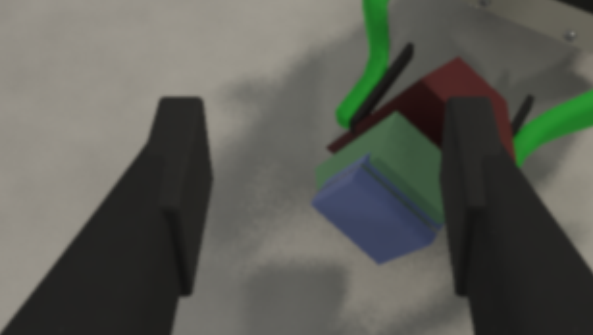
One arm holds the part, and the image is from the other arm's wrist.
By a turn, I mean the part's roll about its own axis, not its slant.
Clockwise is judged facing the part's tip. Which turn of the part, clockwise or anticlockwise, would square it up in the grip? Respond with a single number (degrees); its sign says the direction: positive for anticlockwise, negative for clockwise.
30

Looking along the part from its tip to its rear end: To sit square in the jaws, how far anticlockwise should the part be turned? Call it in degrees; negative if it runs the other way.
30
